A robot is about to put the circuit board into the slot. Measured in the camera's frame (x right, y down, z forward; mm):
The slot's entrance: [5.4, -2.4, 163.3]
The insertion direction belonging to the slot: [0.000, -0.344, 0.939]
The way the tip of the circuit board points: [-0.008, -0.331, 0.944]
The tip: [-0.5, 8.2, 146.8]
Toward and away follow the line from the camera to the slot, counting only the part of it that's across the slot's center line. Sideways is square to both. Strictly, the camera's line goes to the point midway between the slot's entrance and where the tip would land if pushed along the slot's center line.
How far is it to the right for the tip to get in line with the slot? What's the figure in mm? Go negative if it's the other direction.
+6

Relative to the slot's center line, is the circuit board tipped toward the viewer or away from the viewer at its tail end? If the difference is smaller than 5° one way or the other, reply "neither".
neither

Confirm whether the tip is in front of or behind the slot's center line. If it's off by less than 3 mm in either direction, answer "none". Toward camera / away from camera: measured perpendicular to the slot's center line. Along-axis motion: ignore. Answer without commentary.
Behind
